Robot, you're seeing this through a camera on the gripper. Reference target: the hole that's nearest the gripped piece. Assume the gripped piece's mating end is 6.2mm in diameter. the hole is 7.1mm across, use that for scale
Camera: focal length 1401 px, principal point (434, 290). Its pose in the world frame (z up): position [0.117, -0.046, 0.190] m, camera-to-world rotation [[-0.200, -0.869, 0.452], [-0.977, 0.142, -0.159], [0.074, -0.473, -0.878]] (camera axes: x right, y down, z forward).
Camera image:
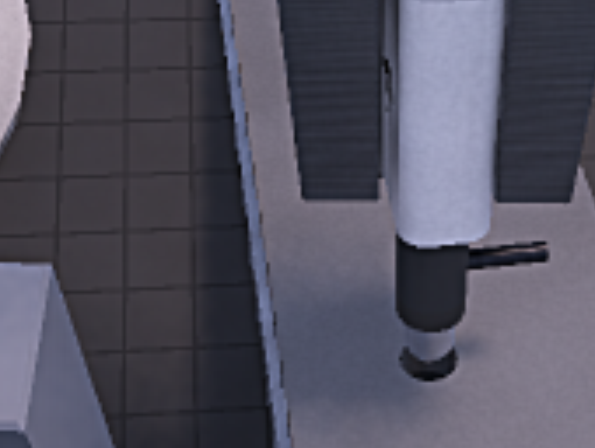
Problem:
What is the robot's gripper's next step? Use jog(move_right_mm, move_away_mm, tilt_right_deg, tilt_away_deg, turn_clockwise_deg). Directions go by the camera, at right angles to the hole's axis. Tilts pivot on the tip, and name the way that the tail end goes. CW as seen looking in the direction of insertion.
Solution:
jog(0.0, 0.0, 0, 0, 0)
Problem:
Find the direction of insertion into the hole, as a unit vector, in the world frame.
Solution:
[-0.27, 0.01, -0.96]
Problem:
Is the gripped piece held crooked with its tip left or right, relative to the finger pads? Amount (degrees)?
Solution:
0°
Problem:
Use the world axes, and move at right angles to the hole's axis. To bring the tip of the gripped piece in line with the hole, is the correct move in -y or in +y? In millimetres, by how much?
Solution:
0.0 mm
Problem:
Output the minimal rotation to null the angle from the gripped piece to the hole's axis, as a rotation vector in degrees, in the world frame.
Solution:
[0, 0, 0]
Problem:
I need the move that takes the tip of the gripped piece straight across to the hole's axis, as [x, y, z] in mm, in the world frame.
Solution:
[0.0, 0.0, 0.0]
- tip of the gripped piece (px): (429, 348)
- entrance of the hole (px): (428, 359)
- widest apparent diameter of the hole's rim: 58 px
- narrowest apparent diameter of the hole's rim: 43 px
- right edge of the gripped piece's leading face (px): (446, 348)
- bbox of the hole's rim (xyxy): [399, 337, 457, 381]
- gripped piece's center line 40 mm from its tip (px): (438, 85)
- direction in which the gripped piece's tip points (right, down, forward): [-0.03, 0.69, 0.72]
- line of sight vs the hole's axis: 41°
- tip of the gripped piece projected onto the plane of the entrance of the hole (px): (428, 359)
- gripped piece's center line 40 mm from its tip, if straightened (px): (438, 85)
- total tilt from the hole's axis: 0°
